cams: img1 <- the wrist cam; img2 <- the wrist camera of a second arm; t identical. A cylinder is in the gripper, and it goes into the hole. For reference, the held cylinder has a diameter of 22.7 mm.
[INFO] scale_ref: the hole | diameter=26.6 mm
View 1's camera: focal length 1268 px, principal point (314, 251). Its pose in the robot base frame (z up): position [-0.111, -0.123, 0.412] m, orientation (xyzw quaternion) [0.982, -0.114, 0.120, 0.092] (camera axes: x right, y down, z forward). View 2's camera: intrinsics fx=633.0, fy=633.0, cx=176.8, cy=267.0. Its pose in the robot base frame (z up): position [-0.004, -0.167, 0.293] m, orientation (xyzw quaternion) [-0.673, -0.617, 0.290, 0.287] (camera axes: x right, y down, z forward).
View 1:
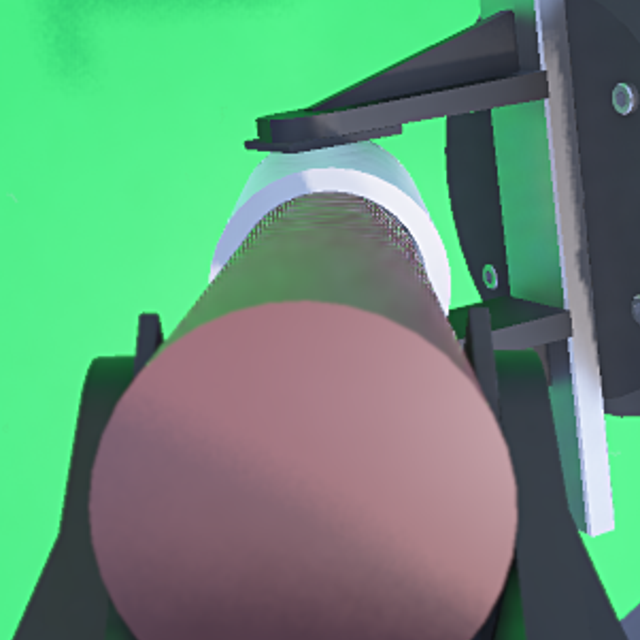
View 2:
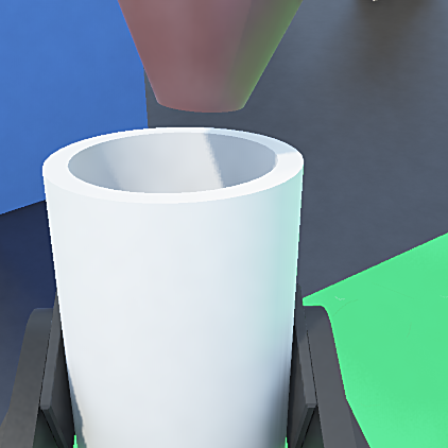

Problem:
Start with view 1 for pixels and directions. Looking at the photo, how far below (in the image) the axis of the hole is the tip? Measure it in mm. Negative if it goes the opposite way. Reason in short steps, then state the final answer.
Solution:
Tip at (329, 272), hole at (329, 288)
Gap along the axis ≈ 7.0 mm
Pushed straight in, it lands at (329, 262)
Its miss has a component of 26.3 px toward the top of the picture
Scale that way ≈ 7.28 px/mm
Offset = 26.3 / 7.28 = 3.6 mm
Final answer: -3.6

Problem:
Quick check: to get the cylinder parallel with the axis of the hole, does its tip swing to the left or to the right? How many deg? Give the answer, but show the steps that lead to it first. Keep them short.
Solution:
Tip at (329, 272)
50 mm back along its center line: (321, 345)
If it were straight, that would be at (328, 386)
The difference has a component of 7.8 px to the left
At about 11.08 px/mm, that's 7.8 / 11.08 = 0.7 mm
Its tail end leans asin(0.7 / 50) = 1° that way, so its tip points to the right
Final answer: left, 1°

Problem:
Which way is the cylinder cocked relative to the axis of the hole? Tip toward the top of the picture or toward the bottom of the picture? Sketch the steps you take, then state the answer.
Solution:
Tip at (329, 272)
50 mm back along its center line: (321, 345)
If it were straight, that would be at (328, 386)
The difference has a component of 41.0 px toward the top of the picture
At about 10.72 px/mm, that's 41.0 / 10.72 = 3.8 mm
Its tail end leans asin(3.8 / 50) = 4° that way, so its tip points toward the bottom of the picture
Final answer: down

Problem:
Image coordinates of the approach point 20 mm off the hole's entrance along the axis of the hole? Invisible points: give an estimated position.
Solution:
(329, 325)

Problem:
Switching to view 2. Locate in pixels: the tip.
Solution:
(200, 102)

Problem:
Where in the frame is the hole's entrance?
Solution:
(172, 158)

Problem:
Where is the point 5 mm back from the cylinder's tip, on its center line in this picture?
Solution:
(203, 60)

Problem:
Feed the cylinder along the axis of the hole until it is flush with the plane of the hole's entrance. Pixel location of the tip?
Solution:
(201, 158)
